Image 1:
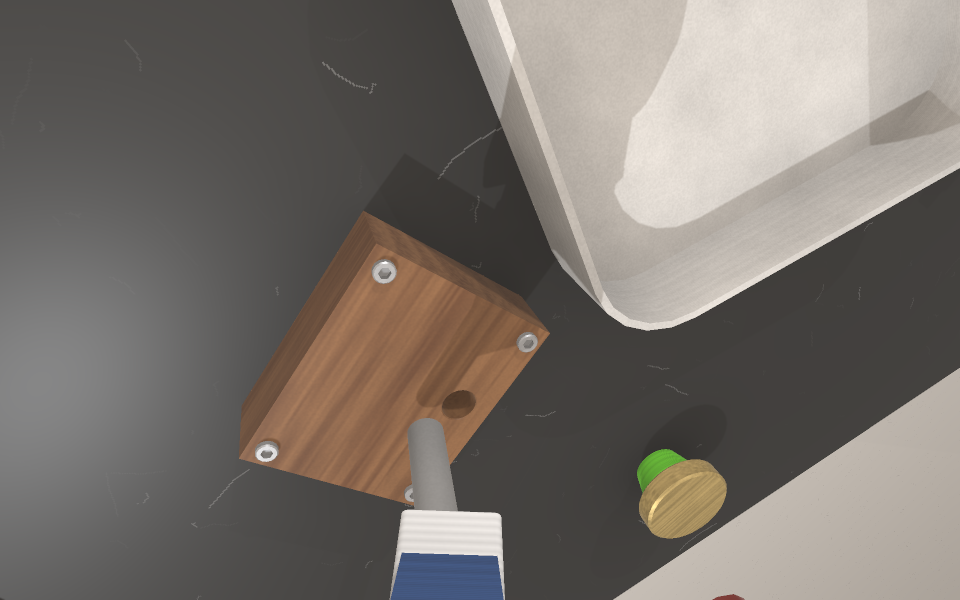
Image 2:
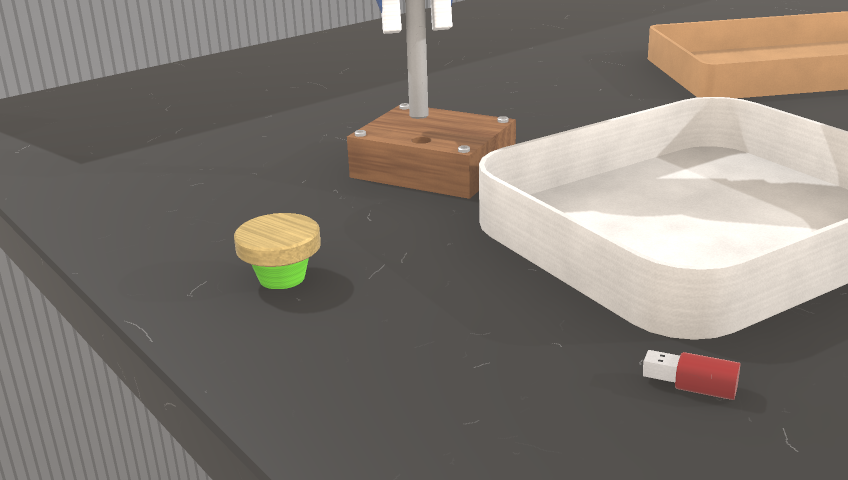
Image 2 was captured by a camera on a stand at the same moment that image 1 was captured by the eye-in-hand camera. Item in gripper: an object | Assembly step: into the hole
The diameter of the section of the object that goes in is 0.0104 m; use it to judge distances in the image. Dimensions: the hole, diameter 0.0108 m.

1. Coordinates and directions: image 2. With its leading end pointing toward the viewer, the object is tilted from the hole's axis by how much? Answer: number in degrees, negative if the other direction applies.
8
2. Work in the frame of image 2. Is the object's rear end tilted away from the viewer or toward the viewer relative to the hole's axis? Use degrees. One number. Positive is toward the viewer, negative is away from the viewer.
-8
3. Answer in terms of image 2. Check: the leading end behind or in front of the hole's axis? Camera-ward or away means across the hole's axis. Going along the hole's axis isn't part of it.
Behind
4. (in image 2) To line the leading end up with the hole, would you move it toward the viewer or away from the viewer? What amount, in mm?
Toward, 13 mm
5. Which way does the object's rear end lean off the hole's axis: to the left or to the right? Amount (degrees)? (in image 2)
0°
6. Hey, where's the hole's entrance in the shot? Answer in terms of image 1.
[459, 405]
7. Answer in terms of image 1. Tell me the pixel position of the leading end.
[425, 429]
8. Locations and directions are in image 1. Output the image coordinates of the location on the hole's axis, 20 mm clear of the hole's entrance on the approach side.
[478, 449]
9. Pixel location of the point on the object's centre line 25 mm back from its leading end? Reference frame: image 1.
[433, 494]
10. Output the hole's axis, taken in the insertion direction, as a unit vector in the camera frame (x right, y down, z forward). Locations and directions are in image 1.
[-0.30, -0.47, 0.83]
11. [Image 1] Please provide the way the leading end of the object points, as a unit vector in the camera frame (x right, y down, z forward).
[-0.17, -0.46, 0.87]
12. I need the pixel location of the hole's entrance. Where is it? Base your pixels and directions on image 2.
[421, 139]
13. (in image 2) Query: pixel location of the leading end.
[419, 117]
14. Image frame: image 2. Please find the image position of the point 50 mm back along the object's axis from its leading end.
[415, 24]
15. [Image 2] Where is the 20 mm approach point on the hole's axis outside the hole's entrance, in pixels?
[420, 104]
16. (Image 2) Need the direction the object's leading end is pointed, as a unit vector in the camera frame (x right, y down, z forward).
[0.03, 0.95, 0.31]
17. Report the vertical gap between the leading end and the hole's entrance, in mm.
9 mm
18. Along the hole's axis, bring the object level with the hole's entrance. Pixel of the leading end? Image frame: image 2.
[419, 132]
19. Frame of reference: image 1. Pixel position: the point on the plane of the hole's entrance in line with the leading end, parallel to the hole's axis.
[418, 411]
